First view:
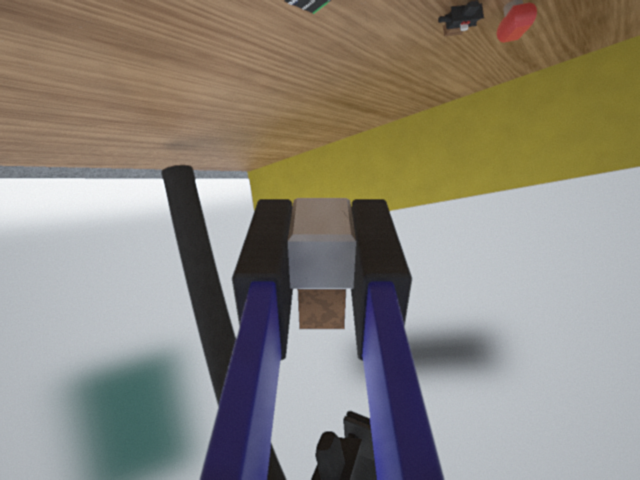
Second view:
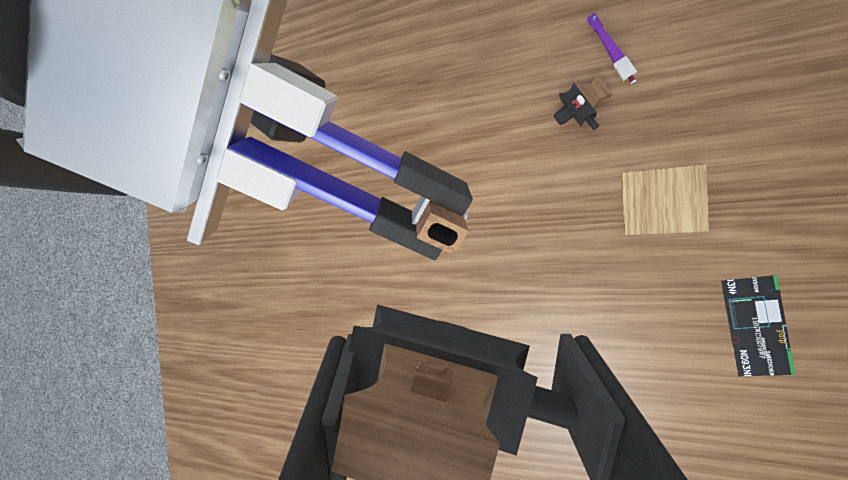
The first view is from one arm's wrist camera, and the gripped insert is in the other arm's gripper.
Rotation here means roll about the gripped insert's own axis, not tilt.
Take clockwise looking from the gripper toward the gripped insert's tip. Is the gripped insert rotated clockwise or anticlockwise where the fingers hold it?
Clockwise
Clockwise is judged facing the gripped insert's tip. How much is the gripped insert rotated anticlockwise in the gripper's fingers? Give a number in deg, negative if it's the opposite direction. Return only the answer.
12
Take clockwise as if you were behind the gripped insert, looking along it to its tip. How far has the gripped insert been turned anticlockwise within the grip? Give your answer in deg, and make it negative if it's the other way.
-12
